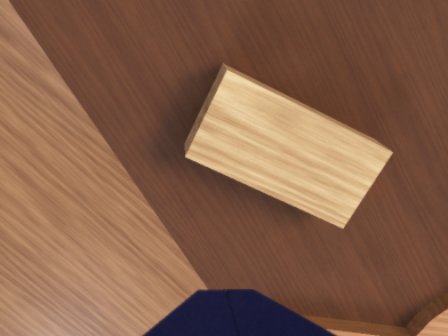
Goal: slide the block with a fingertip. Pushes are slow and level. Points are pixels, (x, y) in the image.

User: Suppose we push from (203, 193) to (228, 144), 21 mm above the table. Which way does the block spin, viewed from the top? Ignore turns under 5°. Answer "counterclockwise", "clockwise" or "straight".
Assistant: clockwise
